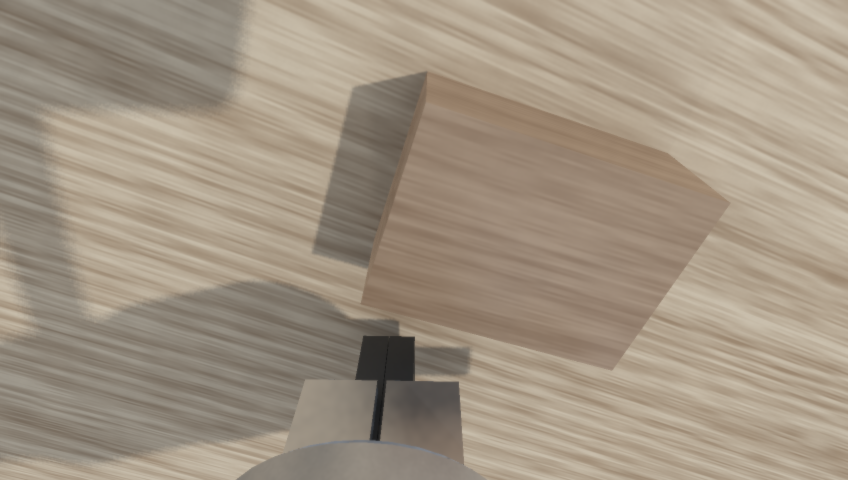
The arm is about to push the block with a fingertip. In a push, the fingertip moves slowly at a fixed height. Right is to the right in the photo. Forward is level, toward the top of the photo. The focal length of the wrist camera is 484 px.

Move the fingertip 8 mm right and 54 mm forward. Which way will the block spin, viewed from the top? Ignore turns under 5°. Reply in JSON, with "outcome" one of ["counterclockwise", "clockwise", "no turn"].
{"outcome": "clockwise"}
